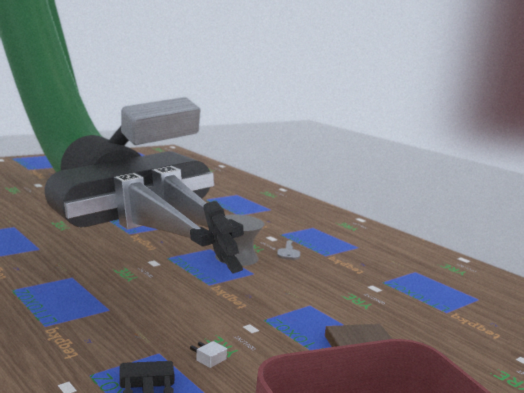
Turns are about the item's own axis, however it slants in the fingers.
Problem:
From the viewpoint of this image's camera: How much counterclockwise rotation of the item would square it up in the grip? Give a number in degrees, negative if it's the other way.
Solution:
-9
